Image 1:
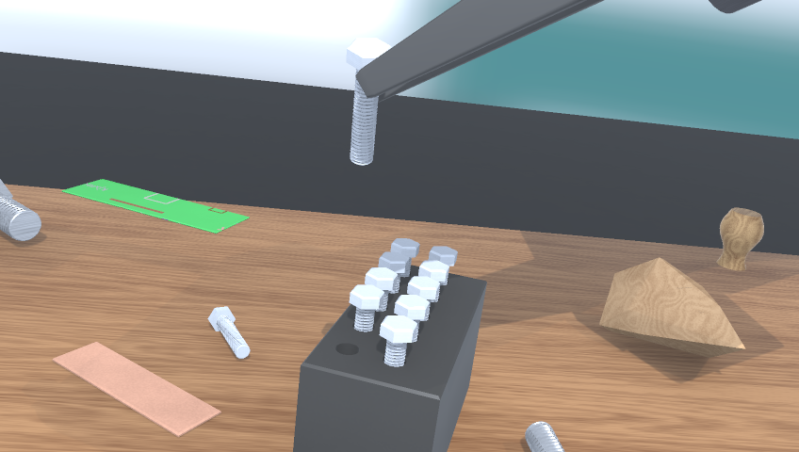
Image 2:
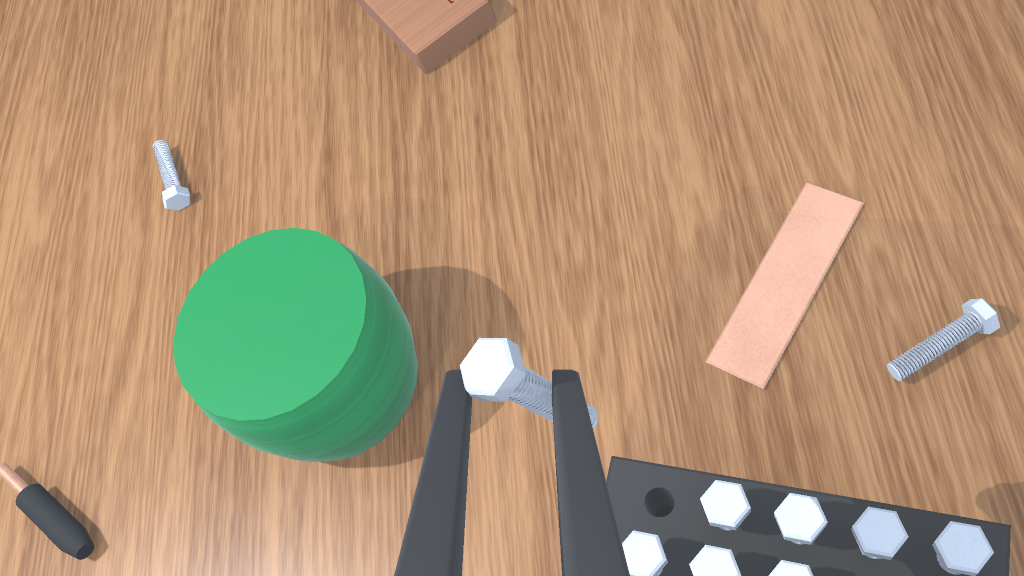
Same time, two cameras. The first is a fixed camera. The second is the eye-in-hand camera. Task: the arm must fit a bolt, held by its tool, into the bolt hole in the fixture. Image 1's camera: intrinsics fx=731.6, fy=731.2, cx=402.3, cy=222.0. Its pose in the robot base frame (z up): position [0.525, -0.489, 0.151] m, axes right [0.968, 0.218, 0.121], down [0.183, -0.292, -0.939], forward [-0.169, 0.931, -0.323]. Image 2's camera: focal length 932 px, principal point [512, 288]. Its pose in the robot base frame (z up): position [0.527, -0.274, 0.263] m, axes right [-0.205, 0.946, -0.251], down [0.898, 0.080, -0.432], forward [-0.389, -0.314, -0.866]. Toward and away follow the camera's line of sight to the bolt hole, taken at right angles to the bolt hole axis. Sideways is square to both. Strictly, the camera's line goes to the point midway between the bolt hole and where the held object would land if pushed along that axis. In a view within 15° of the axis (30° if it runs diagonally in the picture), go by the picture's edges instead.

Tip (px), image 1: [361, 159]
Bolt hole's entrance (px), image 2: [659, 502]
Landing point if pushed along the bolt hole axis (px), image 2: [630, 497]
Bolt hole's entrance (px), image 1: [347, 348]
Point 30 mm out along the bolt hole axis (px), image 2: [642, 467]
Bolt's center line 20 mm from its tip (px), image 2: [523, 386]
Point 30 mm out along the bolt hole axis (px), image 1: [357, 253]
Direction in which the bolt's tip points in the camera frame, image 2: [0.56, 0.38, 0.74]
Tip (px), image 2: [584, 420]
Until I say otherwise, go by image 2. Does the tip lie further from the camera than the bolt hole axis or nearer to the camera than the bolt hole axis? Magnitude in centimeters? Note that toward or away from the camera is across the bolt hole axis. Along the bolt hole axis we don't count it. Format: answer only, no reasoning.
0.42 cm further
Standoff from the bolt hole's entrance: 5.83 cm
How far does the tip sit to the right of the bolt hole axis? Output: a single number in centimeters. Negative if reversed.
-0.55
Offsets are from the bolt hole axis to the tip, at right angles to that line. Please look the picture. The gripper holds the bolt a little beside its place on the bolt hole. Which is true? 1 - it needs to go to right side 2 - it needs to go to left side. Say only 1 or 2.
1
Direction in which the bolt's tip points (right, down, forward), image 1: [-0.10, 0.78, 0.62]
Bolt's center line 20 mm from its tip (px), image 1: [366, 89]
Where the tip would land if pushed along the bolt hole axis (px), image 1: [339, 360]
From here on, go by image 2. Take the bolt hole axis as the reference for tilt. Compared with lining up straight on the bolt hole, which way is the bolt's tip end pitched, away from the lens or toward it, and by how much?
Toward the lens, 9°
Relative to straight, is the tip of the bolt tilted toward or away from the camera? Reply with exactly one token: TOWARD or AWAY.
TOWARD
